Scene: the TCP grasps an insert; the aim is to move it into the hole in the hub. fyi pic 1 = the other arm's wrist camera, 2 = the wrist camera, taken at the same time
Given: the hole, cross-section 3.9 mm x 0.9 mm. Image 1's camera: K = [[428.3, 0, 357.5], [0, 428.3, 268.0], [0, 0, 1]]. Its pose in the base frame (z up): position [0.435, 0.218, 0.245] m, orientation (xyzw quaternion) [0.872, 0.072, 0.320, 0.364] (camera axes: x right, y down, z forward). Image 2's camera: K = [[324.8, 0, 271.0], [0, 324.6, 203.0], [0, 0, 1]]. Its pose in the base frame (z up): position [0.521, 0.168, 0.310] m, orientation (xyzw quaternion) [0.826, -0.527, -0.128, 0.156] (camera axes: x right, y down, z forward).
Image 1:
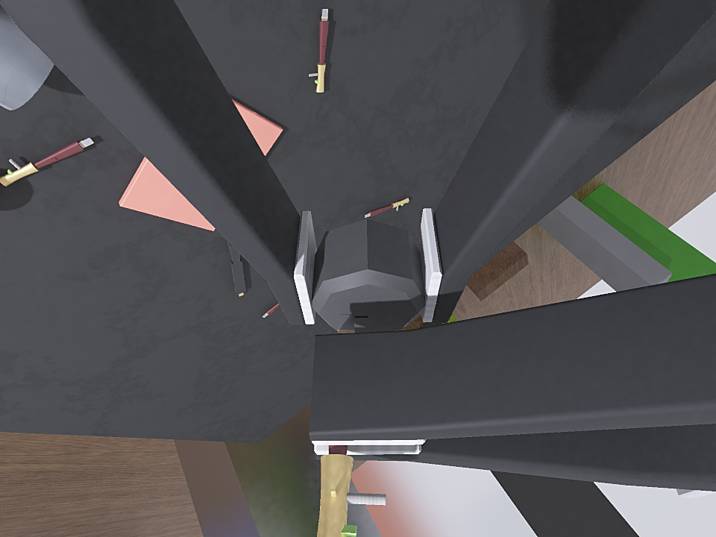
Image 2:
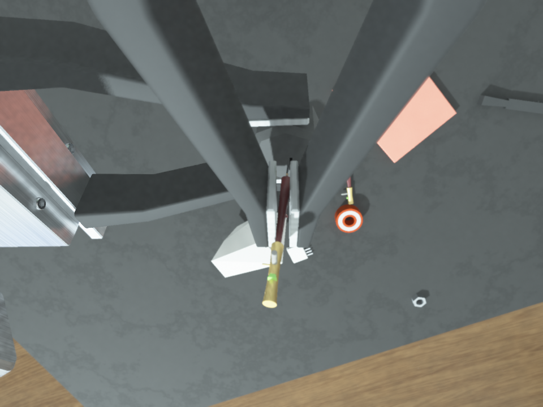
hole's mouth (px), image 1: (359, 316)
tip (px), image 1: (347, 315)
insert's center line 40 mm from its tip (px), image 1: (333, 515)
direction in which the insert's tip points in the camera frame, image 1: [0.04, -0.73, 0.69]
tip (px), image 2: (288, 167)
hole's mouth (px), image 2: (291, 161)
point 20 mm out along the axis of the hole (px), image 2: (291, 208)
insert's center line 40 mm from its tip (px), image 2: (273, 274)
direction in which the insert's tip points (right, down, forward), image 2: [0.13, -0.82, 0.56]
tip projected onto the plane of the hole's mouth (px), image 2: (288, 167)
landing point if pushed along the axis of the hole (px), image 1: (347, 314)
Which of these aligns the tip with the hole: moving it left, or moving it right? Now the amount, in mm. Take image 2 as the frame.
right, 1.0 mm
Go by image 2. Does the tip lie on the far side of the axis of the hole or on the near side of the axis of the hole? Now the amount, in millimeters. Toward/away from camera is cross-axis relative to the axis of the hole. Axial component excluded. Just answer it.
far side, 2.8 mm
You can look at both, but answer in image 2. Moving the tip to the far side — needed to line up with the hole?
no
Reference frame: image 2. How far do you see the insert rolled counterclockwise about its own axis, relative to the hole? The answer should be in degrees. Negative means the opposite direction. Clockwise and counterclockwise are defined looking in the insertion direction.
-2
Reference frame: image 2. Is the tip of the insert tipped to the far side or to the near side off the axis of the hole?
near side
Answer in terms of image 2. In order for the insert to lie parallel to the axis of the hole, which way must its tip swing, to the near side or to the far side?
far side
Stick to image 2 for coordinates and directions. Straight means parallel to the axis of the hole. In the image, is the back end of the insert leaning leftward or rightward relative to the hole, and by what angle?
Leftward, 6°
